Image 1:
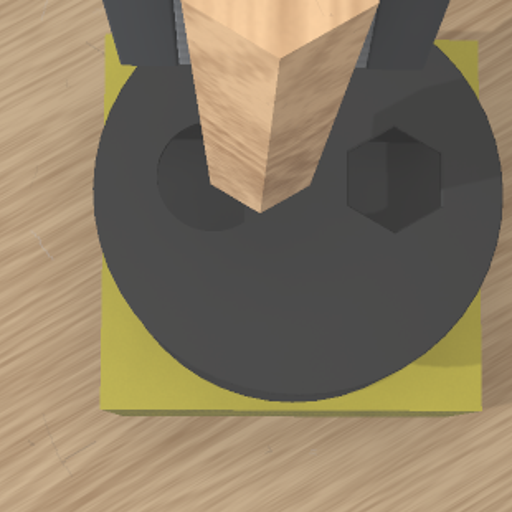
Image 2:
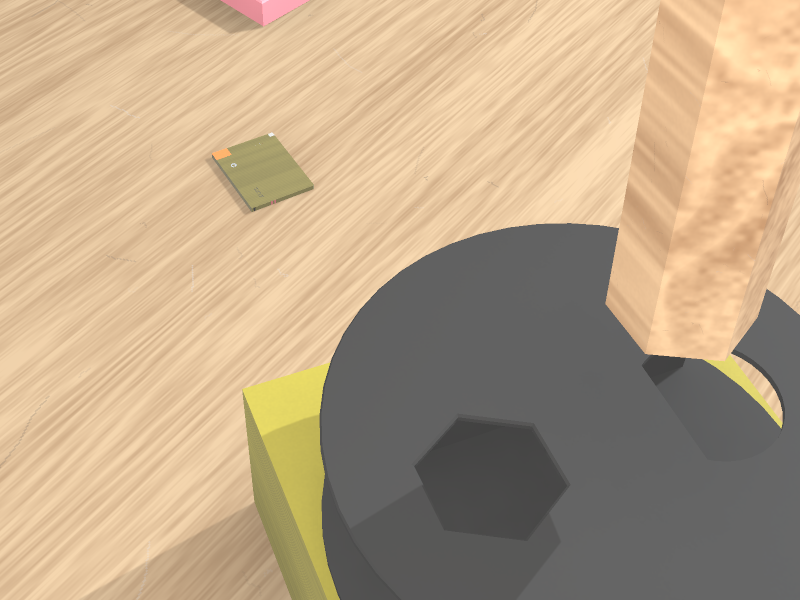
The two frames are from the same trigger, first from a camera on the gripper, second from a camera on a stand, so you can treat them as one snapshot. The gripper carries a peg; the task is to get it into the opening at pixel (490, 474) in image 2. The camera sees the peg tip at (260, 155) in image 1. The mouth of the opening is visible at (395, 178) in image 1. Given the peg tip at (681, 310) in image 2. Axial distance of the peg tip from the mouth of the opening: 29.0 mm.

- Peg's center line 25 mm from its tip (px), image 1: (262, 129)
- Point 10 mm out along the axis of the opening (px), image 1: (401, 167)
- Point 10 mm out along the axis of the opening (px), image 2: (496, 445)
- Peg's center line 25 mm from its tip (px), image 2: (707, 204)
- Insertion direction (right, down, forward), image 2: [-0.04, 0.66, 0.75]
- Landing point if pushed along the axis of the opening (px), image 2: (648, 403)
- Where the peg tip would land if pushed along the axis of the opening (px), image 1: (258, 189)
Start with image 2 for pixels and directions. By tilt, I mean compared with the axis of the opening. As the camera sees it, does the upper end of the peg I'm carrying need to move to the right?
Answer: Yes
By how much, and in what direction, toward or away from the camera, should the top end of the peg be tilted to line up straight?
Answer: 4° toward the camera
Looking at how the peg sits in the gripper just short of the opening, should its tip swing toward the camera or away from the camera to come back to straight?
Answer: Its tip should swing 4° away from the camera.
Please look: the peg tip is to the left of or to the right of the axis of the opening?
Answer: Right
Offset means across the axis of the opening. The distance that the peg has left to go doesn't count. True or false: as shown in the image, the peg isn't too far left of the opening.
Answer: True
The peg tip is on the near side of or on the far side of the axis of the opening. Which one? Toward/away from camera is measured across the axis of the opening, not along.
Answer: Far side
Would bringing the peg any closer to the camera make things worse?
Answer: No
